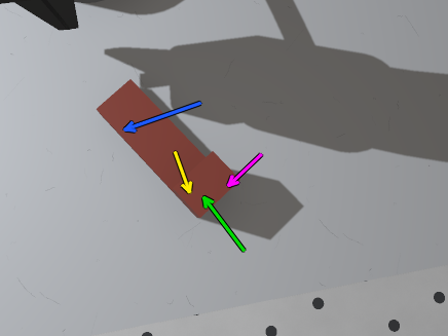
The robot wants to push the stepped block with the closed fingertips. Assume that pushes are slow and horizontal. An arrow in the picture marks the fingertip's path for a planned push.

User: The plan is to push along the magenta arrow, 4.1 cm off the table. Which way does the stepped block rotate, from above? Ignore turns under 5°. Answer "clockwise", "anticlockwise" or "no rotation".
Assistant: clockwise
